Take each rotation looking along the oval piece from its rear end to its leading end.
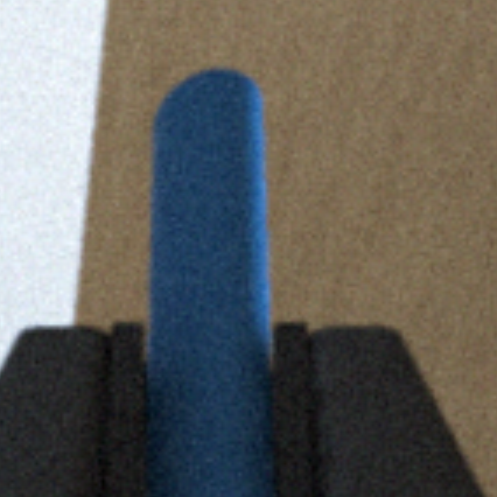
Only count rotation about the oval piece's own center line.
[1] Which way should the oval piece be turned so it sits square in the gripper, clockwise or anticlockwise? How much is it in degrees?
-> 24° anticlockwise
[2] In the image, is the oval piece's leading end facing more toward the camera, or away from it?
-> away
